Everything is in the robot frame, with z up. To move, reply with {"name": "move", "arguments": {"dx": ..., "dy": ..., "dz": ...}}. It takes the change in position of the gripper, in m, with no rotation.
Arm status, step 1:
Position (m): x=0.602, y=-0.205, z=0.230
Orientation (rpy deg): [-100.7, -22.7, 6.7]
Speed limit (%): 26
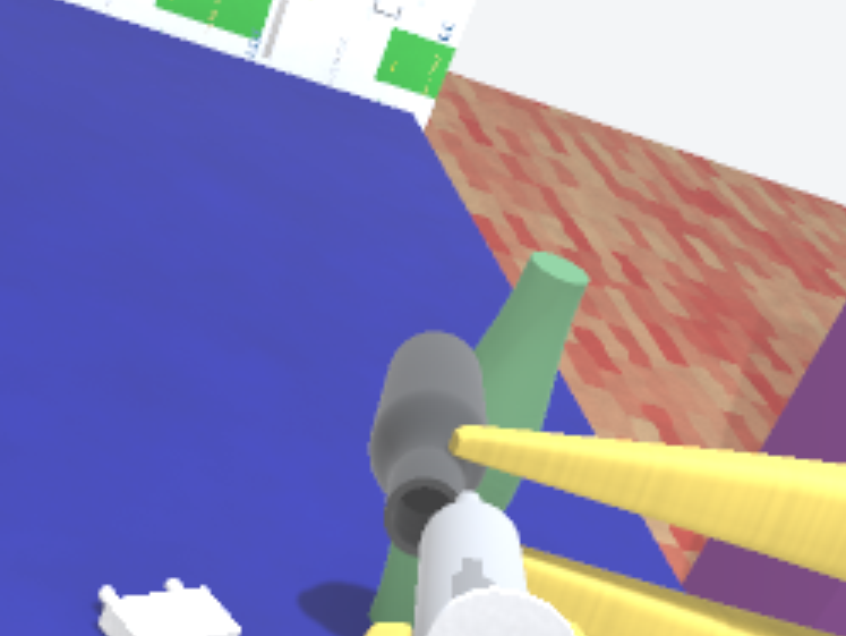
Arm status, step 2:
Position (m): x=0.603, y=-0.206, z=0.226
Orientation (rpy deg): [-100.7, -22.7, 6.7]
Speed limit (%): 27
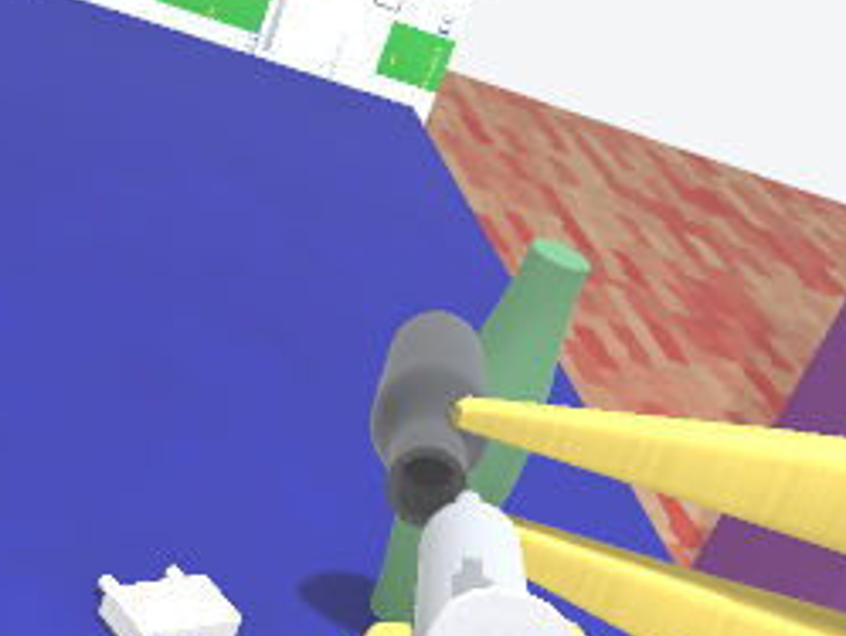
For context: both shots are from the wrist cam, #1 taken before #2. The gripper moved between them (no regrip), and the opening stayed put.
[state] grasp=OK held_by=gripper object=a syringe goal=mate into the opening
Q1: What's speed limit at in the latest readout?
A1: 27%
